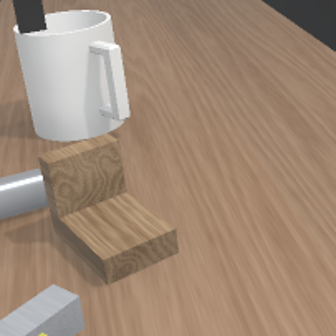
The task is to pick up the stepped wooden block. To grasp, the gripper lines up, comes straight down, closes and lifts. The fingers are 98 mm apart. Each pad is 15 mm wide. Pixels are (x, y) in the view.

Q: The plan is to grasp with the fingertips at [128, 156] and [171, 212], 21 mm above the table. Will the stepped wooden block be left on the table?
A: Yes.
